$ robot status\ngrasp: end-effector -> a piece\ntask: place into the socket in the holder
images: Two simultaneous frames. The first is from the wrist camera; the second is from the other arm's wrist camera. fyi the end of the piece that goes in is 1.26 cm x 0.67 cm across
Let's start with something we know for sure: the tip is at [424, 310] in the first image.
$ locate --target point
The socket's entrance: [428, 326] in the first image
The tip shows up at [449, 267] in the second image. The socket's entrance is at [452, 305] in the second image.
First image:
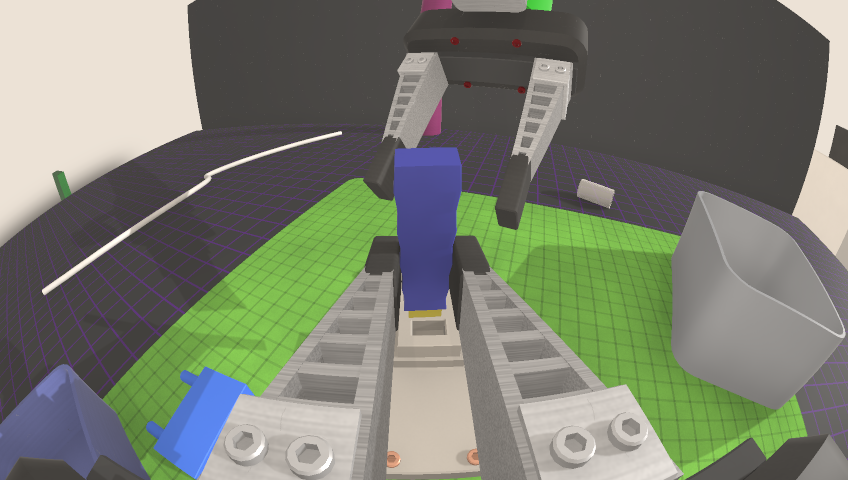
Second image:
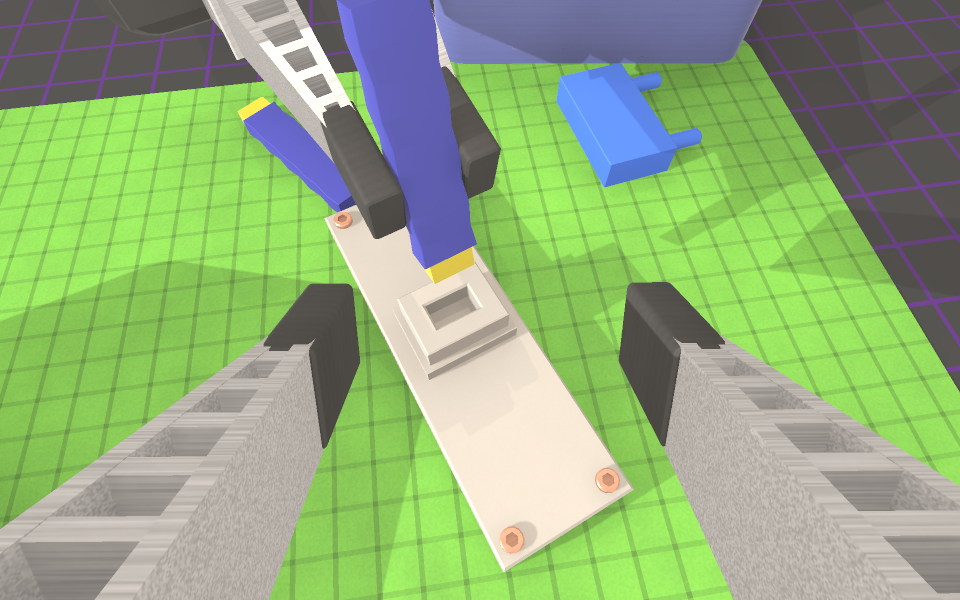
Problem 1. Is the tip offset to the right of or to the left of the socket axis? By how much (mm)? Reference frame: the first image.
1.9 mm left
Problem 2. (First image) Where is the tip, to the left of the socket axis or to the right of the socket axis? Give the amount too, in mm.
1.9 mm left
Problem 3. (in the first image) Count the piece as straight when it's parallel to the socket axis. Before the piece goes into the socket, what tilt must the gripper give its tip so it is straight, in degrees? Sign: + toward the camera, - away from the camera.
+15°
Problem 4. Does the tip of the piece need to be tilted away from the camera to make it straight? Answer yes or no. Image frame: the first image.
no
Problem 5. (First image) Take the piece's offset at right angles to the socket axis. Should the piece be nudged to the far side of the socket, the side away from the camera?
Yes
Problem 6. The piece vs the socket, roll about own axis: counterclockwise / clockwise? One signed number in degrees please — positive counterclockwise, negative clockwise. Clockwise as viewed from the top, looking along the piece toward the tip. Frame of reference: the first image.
2
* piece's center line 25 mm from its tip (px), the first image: [425, 274]
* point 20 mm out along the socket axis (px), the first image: [429, 293]
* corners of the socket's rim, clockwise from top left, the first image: [412, 319], [444, 319], [445, 333], [412, 334]
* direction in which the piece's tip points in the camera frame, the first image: [0.01, 0.66, 0.75]
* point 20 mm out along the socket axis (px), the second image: [448, 271]
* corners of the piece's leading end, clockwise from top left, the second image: [425, 270], [462, 252], [473, 264], [435, 284]
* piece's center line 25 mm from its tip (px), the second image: [431, 195]
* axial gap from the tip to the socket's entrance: 14.8 mm
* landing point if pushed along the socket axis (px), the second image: [452, 292]
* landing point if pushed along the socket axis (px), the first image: [424, 333]
